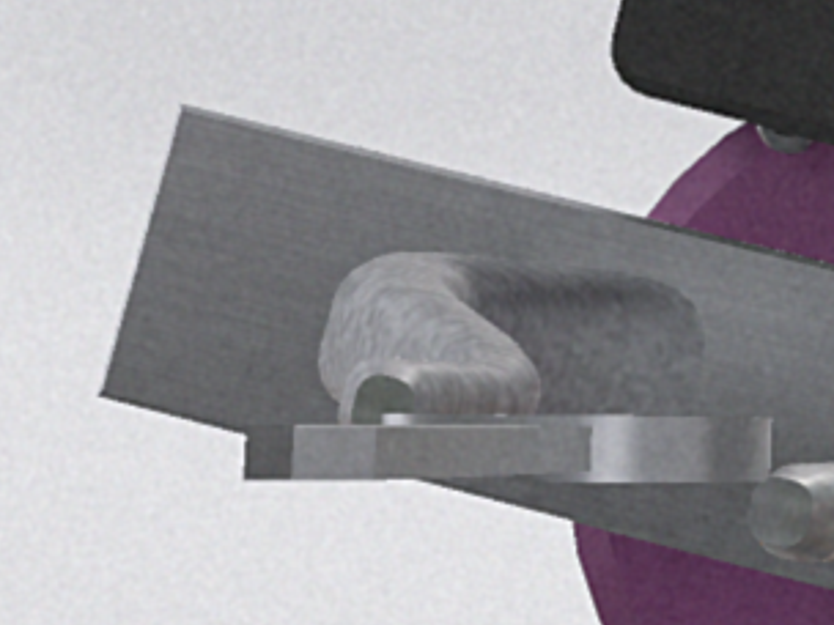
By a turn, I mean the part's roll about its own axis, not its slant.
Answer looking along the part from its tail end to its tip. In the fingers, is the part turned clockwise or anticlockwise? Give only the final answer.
clockwise

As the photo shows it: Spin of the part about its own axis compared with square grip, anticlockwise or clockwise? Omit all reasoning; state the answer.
anticlockwise

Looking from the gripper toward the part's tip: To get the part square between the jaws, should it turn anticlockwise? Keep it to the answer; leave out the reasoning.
yes

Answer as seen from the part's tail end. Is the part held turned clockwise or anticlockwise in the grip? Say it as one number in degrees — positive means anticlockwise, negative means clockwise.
-13
